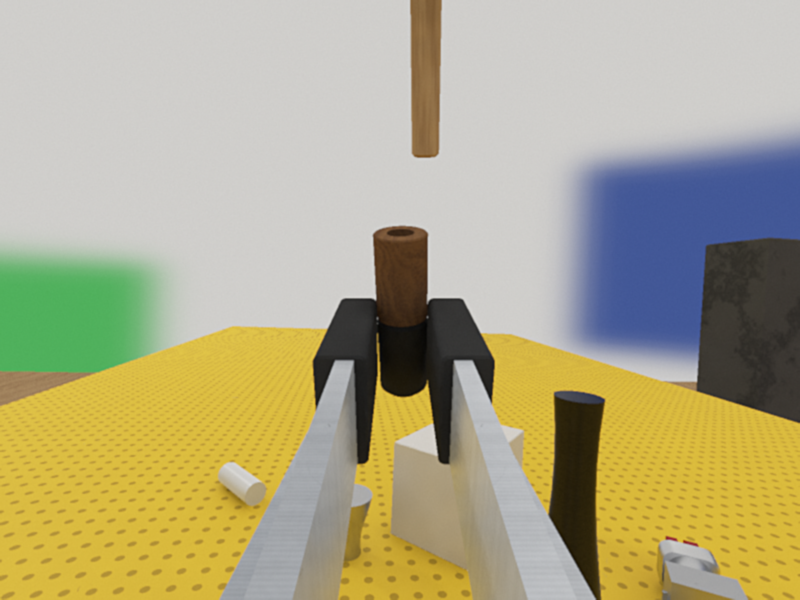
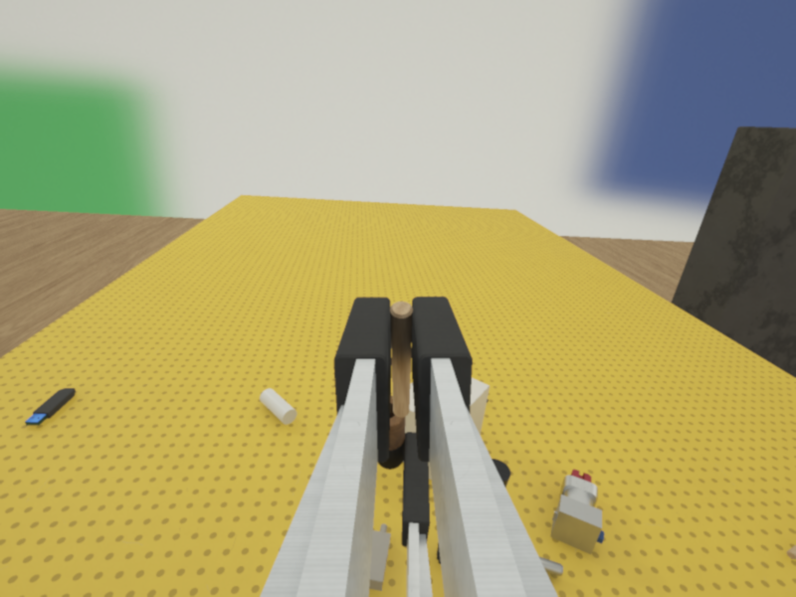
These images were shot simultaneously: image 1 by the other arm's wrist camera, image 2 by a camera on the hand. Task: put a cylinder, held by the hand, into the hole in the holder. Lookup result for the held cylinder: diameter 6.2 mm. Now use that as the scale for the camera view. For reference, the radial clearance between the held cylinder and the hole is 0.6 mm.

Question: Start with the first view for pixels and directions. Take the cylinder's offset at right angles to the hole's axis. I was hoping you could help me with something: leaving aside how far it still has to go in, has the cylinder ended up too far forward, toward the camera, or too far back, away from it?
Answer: forward
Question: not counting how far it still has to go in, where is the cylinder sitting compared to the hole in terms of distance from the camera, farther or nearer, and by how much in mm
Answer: nearer, 10 mm
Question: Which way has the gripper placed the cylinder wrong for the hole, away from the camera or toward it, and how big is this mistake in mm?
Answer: Toward the camera, 10 mm.
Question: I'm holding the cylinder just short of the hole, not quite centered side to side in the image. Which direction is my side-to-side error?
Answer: Rightward.
